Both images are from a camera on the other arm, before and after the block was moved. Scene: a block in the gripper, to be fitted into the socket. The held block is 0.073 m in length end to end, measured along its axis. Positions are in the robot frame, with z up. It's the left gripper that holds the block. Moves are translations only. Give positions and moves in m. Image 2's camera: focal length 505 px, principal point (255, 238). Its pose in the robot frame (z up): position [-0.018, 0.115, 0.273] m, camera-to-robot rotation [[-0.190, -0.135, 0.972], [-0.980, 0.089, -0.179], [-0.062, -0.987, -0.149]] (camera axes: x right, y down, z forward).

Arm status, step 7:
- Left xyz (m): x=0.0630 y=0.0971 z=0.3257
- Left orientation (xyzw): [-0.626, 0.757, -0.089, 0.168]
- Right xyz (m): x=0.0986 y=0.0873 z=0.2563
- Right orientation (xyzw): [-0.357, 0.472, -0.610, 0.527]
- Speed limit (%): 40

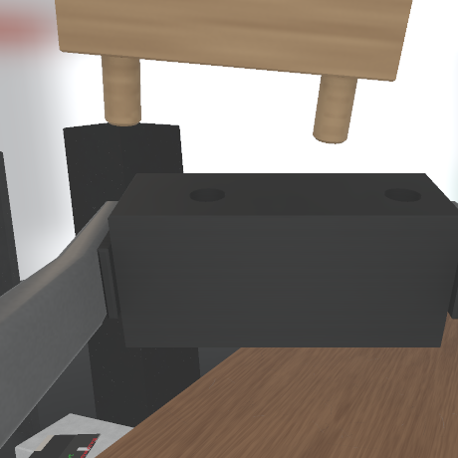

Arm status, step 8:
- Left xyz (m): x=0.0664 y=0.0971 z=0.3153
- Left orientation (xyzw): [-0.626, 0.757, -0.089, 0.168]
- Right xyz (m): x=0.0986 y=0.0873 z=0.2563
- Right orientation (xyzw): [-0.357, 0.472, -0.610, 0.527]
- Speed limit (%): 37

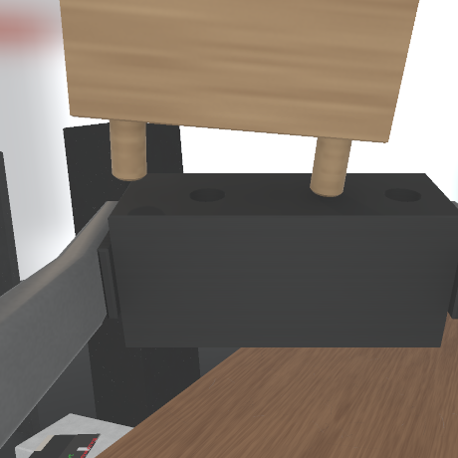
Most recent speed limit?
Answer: 37%
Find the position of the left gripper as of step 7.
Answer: x=0.0630 y=0.0971 z=0.3257
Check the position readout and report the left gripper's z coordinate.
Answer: 0.3153 m
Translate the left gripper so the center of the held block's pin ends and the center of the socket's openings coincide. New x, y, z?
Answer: x=0.0637 y=0.0817 z=0.3120
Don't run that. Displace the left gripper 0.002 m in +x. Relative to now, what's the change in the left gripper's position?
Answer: x=0.0020 y=0.0000 z=0.0000
